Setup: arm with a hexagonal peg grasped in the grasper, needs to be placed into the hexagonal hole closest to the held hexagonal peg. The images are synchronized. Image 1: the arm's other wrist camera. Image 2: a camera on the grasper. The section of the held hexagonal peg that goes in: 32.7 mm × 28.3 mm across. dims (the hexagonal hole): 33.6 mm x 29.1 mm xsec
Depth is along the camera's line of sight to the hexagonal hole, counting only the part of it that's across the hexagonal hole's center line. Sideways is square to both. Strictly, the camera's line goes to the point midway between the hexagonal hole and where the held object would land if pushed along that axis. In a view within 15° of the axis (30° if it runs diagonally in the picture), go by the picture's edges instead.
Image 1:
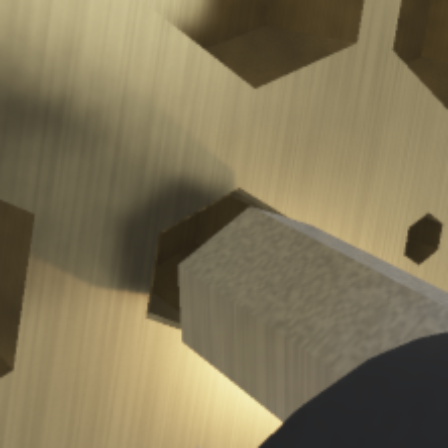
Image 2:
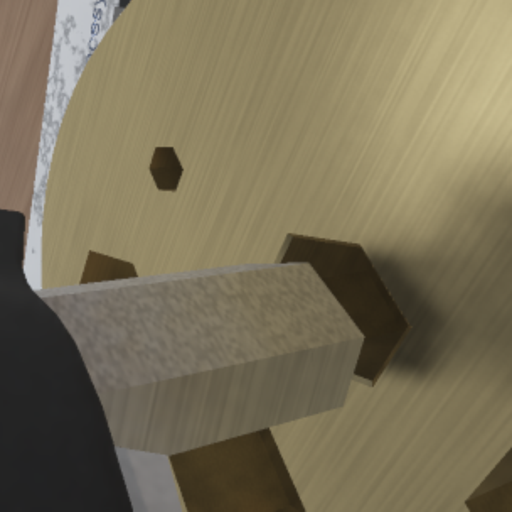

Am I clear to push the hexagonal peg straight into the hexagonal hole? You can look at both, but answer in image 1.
No. Twist the hexagonal peg 11 degrees clockwise, as seen from its tail end. Shift the hexagonal peg 3.3 mm farther from the camera. Then push it straight in.
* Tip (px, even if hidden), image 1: (249, 278)
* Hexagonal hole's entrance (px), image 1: (227, 265)
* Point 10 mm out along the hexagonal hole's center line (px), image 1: (252, 279)
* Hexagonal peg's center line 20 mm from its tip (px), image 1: (307, 313)
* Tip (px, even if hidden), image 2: (293, 328)
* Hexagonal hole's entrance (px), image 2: (327, 304)
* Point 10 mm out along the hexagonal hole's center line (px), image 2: (296, 310)
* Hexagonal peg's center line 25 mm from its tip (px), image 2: (209, 344)
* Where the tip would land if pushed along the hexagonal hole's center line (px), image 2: (334, 319)
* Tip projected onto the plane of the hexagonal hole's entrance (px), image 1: (216, 258)
